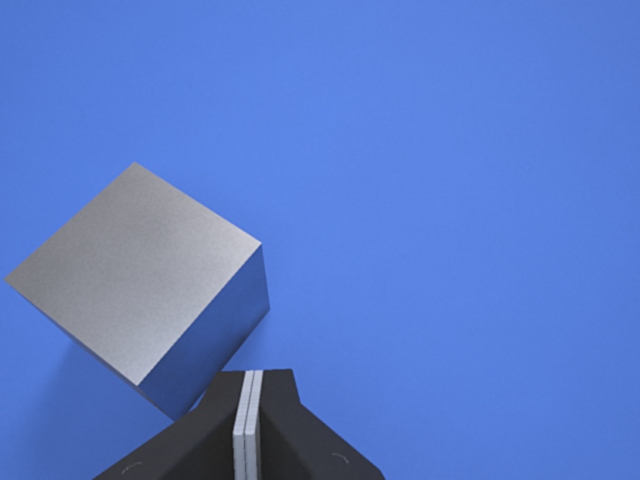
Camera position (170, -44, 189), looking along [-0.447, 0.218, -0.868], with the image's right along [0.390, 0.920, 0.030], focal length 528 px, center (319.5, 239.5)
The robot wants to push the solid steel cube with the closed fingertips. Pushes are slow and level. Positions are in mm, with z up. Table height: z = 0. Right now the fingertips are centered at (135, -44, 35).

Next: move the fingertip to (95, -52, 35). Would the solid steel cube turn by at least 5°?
Yes

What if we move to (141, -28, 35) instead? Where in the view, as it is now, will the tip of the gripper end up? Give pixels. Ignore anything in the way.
(315, 408)
